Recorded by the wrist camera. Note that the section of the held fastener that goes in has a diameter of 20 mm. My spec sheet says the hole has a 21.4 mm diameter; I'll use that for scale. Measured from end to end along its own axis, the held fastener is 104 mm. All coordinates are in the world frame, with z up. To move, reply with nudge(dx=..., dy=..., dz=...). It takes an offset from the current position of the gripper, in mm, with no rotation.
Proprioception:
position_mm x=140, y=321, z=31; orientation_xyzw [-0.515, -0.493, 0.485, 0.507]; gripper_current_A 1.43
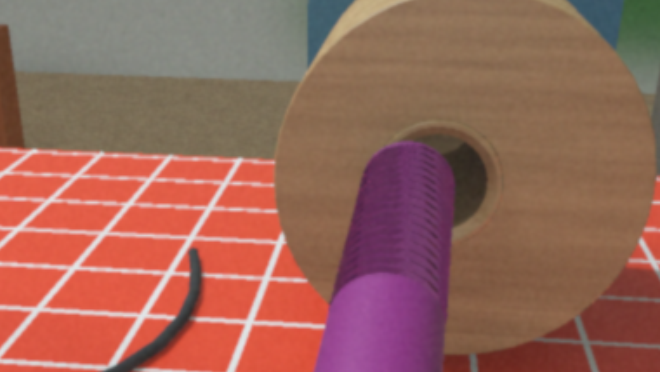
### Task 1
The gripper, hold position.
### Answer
nudge(dx=0, dy=0, dz=0)
